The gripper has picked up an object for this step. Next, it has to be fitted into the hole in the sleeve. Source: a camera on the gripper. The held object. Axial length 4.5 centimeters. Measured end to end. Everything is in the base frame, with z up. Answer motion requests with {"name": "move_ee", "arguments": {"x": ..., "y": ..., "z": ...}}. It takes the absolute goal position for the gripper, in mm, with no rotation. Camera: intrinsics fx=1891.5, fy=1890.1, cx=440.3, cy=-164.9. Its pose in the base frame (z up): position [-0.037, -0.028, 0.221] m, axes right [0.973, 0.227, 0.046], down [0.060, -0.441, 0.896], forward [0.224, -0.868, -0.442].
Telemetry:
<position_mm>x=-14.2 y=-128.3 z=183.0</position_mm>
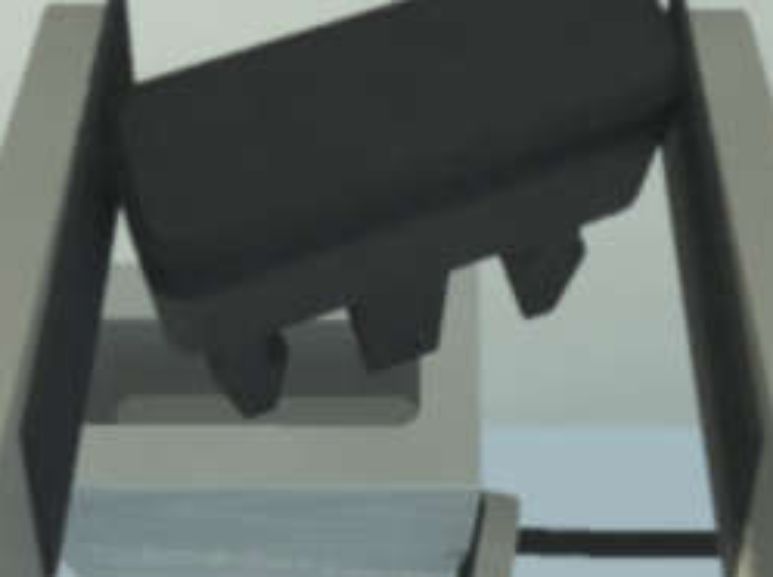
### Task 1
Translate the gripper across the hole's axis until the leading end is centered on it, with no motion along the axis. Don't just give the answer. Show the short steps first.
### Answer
Now at x=-14.2 y=-128.3 z=183.0
Move by x=-10.9 y=-2.3 z=-1.1
x: -14.2 - 10.9 = -25.1
y: -128.3 - 2.3 = -130.6
z: 183.0 - 1.1 = 181.9
Answer: {"name": "move_ee", "arguments": {"x": -25.1, "y": -130.6, "z": 181.9}}
